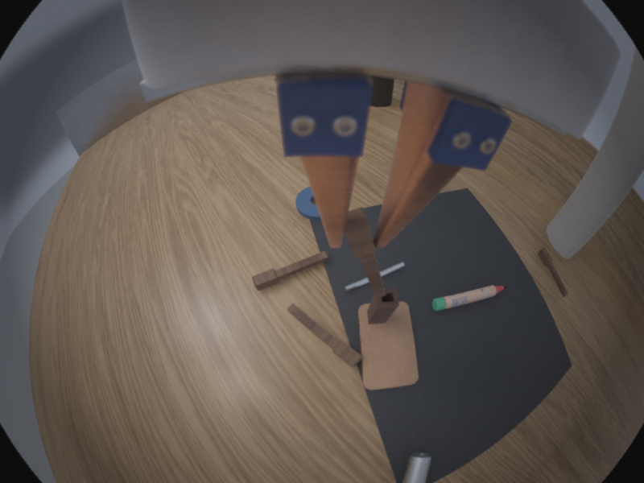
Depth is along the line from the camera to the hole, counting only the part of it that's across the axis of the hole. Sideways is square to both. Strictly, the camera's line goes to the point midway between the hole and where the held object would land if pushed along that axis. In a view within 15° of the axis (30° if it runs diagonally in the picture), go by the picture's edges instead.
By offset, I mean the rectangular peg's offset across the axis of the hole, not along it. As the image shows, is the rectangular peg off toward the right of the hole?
No
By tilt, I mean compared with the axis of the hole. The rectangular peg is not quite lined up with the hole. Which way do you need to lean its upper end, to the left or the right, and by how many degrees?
To the right, 19°
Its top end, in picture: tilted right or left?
left
